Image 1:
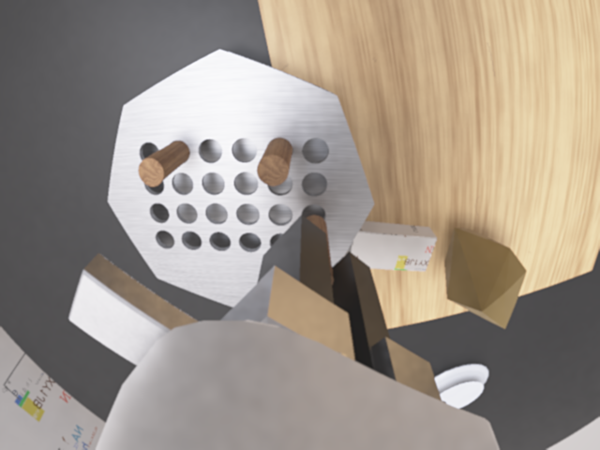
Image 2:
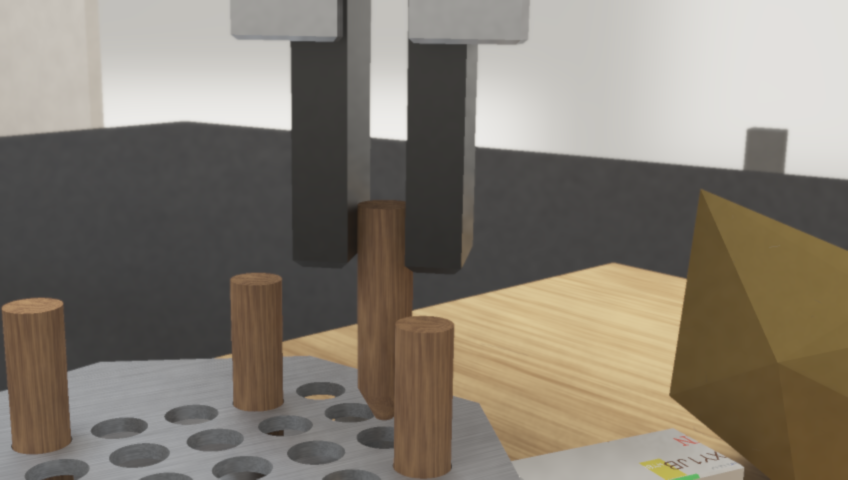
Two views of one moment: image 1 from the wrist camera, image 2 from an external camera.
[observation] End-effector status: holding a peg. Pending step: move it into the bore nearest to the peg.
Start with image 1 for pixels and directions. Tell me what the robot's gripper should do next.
It's lined up and straight, so guide it straight in.
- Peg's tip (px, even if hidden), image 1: (313, 219)
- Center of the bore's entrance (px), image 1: (313, 215)
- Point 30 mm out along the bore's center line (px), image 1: (314, 245)
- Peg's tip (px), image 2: (384, 416)
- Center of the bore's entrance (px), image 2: (384, 437)
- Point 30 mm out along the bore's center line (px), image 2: (385, 314)
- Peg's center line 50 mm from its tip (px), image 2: (385, 205)
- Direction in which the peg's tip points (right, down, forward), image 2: [-0.01, 0.98, 0.20]
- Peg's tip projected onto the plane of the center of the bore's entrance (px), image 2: (384, 437)
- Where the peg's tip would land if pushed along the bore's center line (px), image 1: (313, 215)
